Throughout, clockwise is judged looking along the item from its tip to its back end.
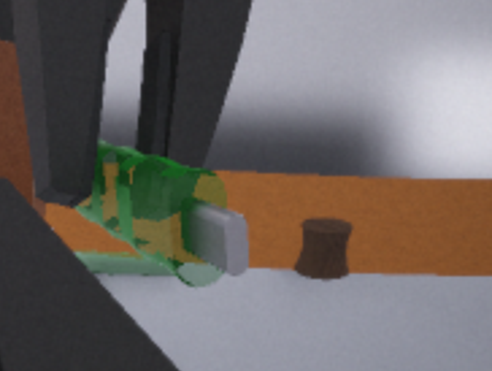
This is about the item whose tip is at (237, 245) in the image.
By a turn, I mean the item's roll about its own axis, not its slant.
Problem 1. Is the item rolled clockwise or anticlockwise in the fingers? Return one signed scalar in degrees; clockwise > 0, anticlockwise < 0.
-19.4

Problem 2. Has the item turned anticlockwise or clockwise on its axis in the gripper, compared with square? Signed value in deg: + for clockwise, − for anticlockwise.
-19.4
